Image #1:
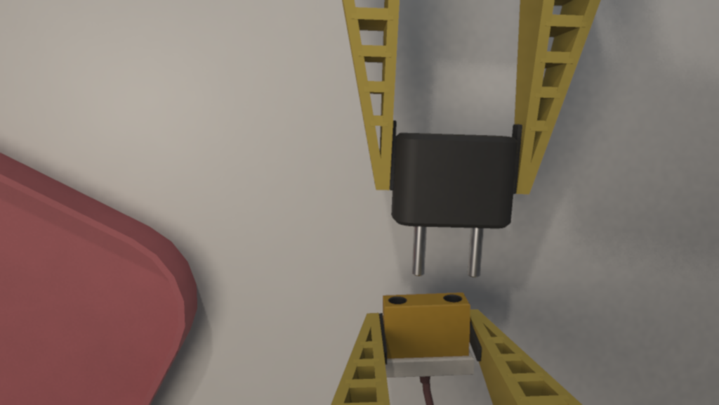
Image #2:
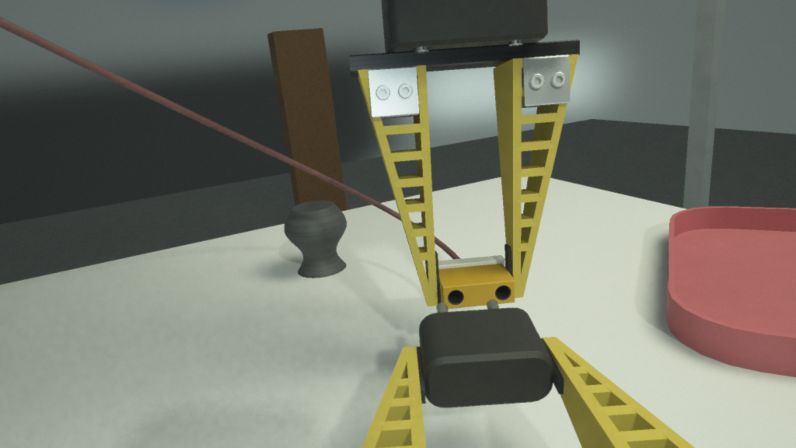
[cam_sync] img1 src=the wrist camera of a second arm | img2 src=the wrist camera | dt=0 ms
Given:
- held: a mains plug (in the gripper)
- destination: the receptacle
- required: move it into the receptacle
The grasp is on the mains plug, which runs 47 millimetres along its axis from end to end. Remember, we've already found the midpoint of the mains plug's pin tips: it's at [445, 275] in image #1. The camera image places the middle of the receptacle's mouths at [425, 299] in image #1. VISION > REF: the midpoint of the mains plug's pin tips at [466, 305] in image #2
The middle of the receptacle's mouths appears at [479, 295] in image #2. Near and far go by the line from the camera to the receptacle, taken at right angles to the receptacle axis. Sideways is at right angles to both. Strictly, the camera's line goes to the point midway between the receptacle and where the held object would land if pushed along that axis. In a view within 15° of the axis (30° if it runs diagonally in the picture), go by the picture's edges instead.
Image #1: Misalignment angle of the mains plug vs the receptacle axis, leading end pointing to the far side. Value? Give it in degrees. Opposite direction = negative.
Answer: -3.8
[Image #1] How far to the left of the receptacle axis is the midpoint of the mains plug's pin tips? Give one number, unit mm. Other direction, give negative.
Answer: -6.9
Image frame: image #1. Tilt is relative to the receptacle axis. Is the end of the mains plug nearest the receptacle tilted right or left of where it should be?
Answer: left
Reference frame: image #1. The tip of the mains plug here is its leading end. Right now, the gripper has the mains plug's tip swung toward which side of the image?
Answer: Left
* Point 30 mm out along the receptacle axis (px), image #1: [425, 214]
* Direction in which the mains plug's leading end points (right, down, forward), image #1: [-0.03, 0.98, 0.18]
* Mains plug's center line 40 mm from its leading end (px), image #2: [485, 368]
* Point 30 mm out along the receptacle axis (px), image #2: [499, 331]
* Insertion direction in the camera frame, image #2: [-0.08, -0.28, 0.96]
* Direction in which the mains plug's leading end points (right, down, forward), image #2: [-0.02, -0.33, 0.94]
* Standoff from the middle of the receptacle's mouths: 8.7 mm
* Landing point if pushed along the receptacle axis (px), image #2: [462, 296]
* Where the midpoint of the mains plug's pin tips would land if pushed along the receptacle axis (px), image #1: [445, 298]
